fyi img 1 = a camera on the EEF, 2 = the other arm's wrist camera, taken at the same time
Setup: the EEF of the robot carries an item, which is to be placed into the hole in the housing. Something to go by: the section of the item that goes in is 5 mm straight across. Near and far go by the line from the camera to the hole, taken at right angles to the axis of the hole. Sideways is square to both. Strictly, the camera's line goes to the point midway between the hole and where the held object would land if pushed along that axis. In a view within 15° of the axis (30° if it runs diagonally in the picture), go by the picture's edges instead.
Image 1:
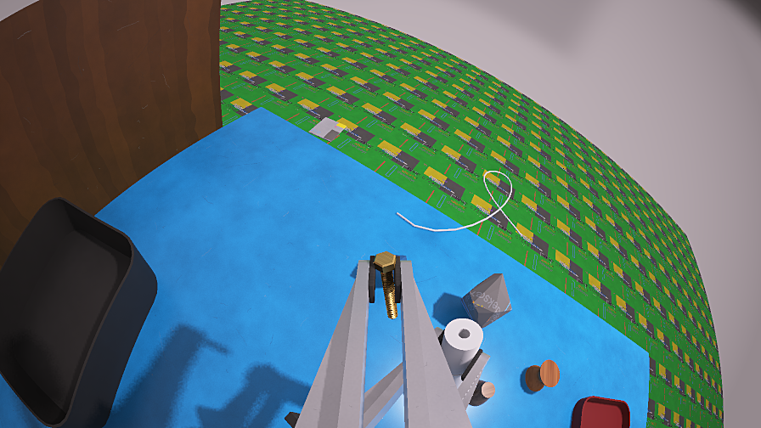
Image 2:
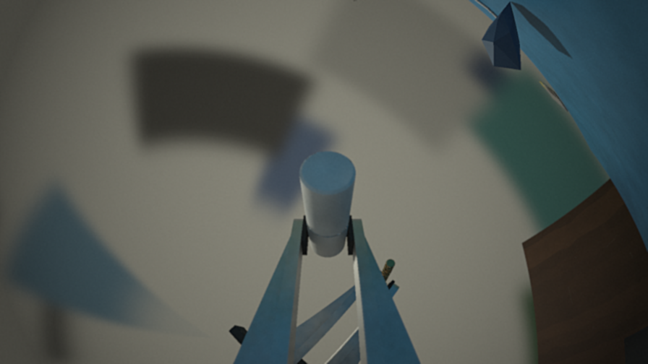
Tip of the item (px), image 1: (392, 315)
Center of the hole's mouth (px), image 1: (464, 333)
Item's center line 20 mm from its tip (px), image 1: (388, 288)
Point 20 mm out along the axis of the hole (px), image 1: (472, 305)
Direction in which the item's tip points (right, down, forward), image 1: [0.11, 0.82, 0.57]
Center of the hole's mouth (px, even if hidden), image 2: (327, 241)
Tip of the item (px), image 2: (390, 263)
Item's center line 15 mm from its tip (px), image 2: (385, 273)
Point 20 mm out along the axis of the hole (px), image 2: (327, 254)
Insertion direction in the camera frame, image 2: [-0.01, -0.60, -0.80]
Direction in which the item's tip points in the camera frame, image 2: [-0.04, -0.68, -0.74]
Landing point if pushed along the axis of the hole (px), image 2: (391, 262)
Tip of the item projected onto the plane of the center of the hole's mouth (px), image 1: (392, 317)
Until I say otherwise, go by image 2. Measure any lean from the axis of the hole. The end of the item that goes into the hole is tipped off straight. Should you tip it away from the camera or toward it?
toward
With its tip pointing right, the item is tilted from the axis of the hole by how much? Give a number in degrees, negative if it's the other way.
-3.4
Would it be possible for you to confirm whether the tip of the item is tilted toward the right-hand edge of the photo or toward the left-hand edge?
It is tilted toward the left-hand edge.
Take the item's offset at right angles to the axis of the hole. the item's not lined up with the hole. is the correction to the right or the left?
to the left
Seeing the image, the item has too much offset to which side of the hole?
The right
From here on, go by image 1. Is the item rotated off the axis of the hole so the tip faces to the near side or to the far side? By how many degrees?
4.1° to the far side
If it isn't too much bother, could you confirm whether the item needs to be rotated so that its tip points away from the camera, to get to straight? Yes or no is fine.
No
